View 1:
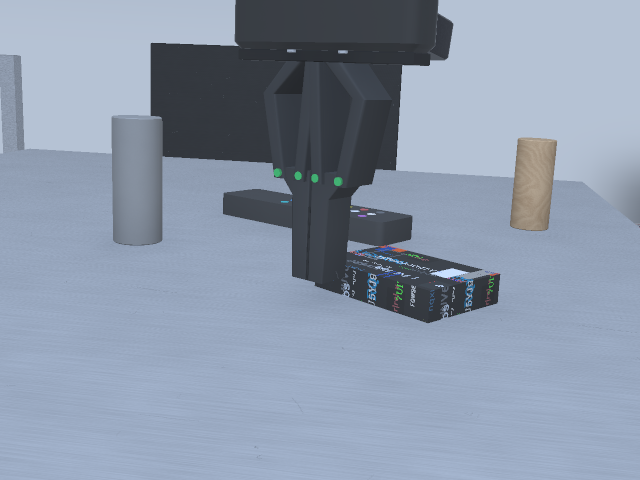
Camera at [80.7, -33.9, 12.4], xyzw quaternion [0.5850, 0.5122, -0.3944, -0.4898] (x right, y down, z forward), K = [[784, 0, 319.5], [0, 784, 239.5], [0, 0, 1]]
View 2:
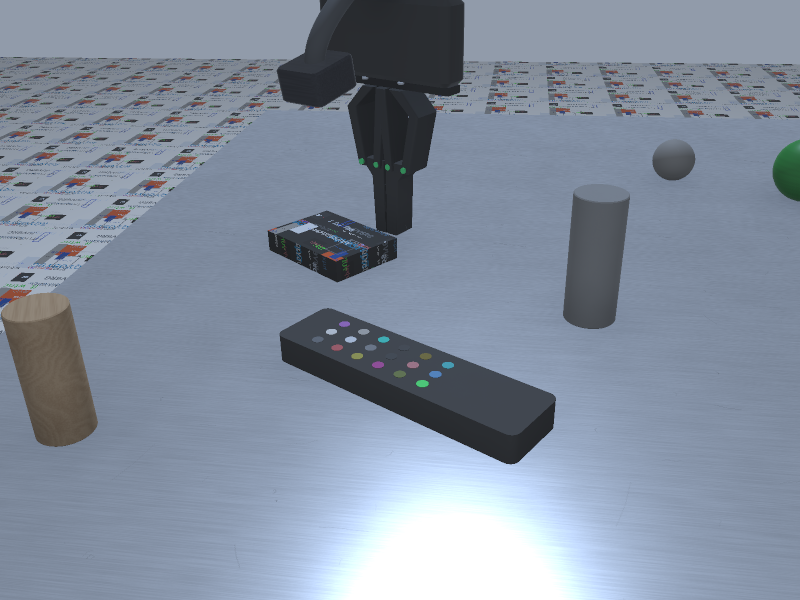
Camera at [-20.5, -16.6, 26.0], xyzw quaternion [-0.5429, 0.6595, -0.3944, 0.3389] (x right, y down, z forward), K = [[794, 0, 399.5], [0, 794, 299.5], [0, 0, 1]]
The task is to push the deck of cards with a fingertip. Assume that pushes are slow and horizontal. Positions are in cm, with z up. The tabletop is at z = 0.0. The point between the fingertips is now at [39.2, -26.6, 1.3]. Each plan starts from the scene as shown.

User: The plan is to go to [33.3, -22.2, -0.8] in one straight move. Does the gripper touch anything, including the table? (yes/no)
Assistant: yes

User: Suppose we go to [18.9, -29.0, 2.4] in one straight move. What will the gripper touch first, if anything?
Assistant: The deck of cards

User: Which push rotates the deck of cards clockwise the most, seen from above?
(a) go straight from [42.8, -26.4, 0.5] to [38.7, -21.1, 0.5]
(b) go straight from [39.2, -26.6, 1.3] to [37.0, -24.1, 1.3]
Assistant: (b)

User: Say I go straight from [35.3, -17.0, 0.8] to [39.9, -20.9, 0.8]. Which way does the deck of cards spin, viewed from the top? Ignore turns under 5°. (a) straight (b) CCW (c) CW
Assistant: c

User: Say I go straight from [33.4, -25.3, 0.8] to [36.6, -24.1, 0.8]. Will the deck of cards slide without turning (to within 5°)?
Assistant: No.

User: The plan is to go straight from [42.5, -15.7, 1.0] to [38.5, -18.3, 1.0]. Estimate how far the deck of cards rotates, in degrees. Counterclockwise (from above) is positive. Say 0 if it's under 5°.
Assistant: 20

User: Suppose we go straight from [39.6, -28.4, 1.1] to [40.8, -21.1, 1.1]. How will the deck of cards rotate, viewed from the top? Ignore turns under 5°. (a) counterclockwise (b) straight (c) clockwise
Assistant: a

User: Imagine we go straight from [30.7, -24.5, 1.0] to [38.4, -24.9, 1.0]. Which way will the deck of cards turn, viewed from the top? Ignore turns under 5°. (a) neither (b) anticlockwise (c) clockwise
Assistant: b

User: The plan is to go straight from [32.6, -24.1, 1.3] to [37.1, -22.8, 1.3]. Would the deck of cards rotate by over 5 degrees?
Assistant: Yes
